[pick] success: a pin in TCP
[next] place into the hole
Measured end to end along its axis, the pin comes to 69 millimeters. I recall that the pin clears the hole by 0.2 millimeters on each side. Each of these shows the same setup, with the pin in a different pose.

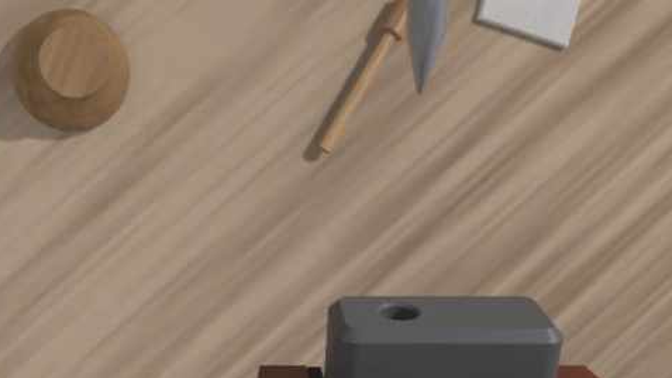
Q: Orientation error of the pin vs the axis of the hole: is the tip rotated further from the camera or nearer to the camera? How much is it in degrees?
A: 0°
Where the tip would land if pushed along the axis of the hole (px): (398, 311)

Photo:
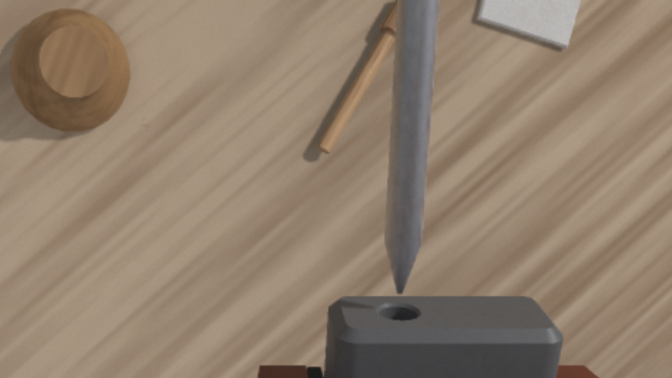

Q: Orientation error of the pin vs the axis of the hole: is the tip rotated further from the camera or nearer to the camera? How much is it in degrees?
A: 2° further
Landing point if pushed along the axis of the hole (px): (398, 311)

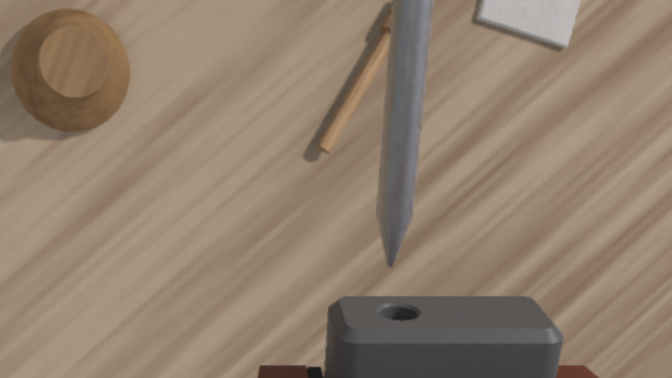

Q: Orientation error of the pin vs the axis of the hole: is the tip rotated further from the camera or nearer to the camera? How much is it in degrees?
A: 0°
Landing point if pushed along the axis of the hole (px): (386, 306)

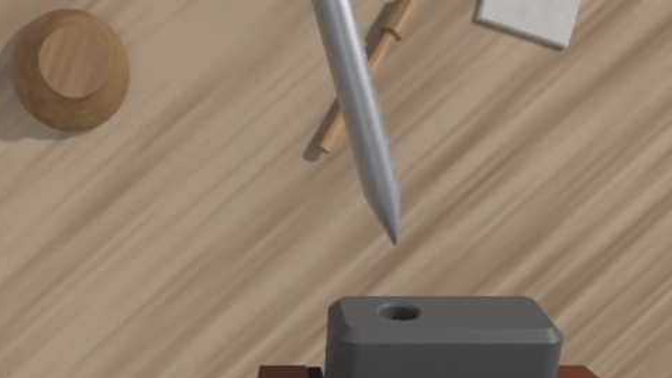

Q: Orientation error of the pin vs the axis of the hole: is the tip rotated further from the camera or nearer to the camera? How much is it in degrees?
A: 6° nearer
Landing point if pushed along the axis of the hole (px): (390, 307)

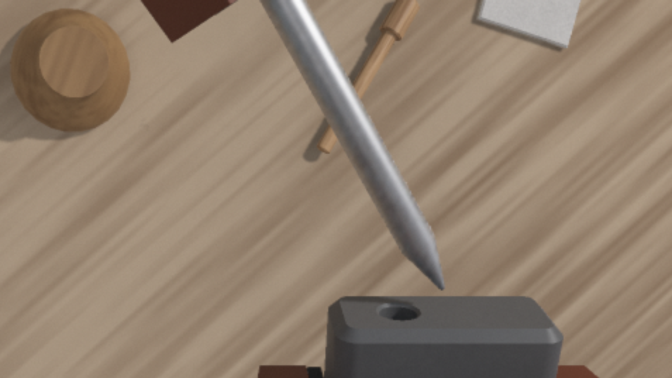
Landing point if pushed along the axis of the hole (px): (440, 307)
